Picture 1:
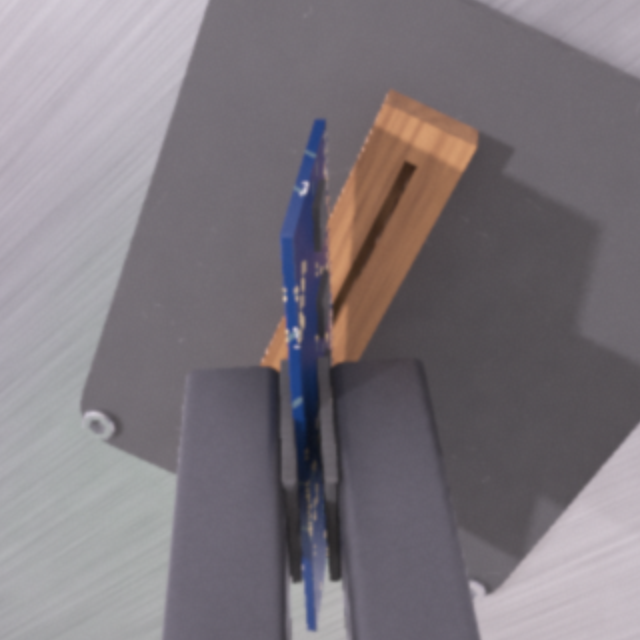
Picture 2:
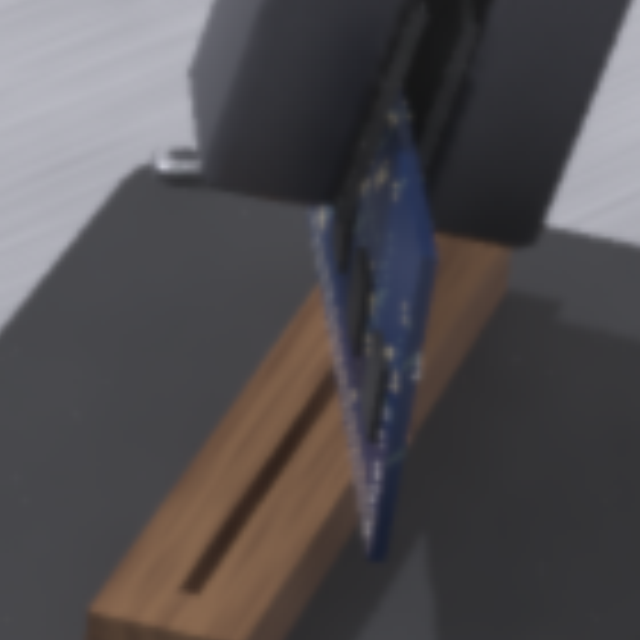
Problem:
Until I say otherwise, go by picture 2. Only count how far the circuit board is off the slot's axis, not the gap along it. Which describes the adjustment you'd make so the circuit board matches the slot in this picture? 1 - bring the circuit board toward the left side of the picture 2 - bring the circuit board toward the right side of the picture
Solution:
1
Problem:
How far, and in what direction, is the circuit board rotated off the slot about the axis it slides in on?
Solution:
24 degrees counterclockwise
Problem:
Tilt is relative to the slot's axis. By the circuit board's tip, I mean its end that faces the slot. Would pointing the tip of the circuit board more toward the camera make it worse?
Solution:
No
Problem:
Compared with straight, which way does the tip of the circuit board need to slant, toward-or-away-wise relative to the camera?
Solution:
Toward the camera
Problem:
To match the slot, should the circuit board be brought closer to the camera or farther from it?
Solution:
Closer
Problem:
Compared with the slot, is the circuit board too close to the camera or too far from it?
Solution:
Too far
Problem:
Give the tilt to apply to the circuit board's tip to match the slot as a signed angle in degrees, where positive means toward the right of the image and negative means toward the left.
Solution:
+4°
